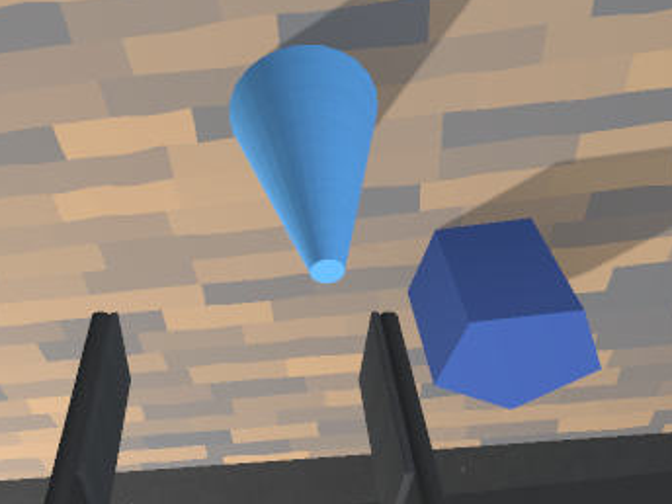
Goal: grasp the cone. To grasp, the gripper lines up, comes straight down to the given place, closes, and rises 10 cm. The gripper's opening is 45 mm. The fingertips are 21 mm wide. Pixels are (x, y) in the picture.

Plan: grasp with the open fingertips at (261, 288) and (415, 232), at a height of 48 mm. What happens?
A finger catches its edge, and pushes it aside.
